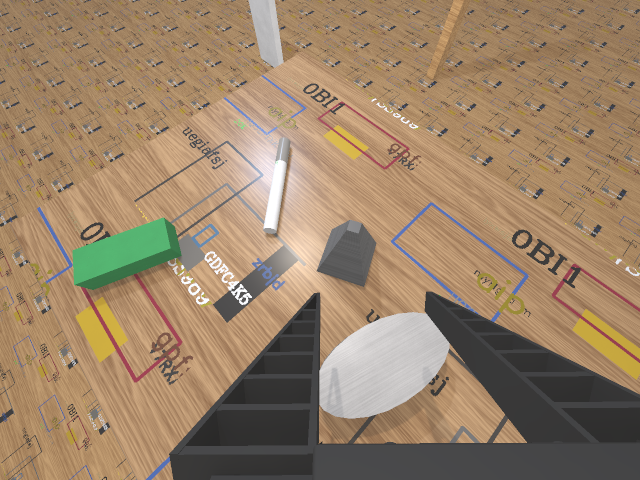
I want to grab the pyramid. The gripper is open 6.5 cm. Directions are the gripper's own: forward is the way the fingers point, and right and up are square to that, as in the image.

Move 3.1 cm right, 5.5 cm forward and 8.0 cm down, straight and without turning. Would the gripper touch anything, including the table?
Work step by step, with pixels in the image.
Path of the gripper's tip: (372, 301) to (393, 358)
Height above the table: 12.1 cm to 3.0 cm
After 8.8 cm, a finger hits the oval steel block at (428, 359).
Answer: Yes.

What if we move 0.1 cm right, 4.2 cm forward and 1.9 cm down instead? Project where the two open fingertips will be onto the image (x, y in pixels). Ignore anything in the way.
(322, 301) and (404, 300)

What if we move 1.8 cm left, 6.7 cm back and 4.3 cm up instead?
(261, 271) and (457, 269)
